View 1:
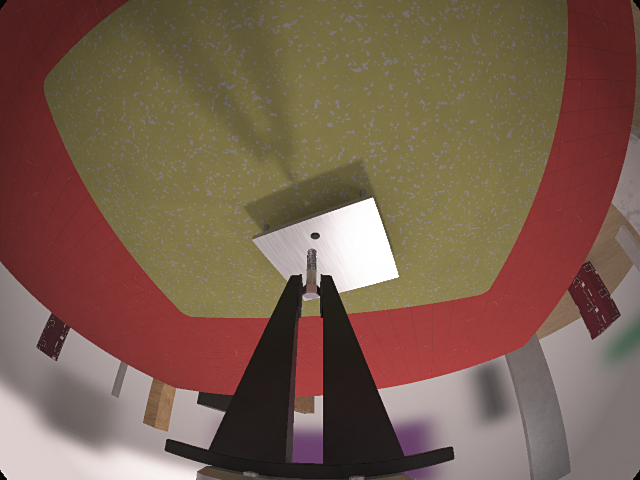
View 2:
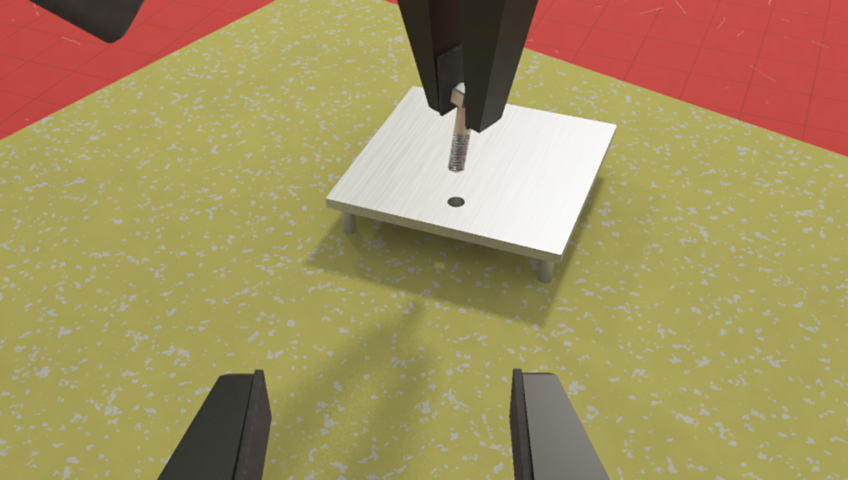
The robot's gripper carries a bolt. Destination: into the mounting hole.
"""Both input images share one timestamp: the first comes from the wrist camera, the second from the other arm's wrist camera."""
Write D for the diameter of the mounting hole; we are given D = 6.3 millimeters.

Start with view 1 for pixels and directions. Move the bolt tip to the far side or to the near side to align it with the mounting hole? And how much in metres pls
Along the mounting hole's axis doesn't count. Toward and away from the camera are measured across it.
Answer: Far side, 0.0019 m
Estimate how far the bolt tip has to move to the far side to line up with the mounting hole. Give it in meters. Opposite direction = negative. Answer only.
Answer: 0.0019
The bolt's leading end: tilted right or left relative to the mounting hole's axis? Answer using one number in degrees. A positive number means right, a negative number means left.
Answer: 0
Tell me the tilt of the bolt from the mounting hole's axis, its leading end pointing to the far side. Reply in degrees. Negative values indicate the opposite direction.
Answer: -11
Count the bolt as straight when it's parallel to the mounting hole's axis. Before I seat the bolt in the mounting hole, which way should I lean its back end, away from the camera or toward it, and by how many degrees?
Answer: Toward the camera, by 11 degrees.
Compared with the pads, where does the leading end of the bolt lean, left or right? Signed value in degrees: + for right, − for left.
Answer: 0
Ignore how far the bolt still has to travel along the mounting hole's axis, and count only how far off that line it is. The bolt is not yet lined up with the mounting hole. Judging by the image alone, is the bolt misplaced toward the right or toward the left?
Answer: Toward the left
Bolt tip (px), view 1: [312, 251]
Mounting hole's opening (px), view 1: [315, 235]
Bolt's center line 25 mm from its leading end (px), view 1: [311, 289]
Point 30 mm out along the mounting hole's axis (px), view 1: [314, 271]
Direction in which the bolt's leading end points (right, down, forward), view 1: [0.01, -0.81, 0.58]
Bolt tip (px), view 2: [455, 169]
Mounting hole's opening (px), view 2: [456, 201]
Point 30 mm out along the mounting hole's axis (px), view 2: [457, 128]
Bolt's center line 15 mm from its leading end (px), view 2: [462, 128]
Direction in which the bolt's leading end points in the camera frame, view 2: [-0.13, 0.84, 0.52]
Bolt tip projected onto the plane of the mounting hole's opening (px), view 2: [455, 206]
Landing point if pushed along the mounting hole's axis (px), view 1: [312, 233]
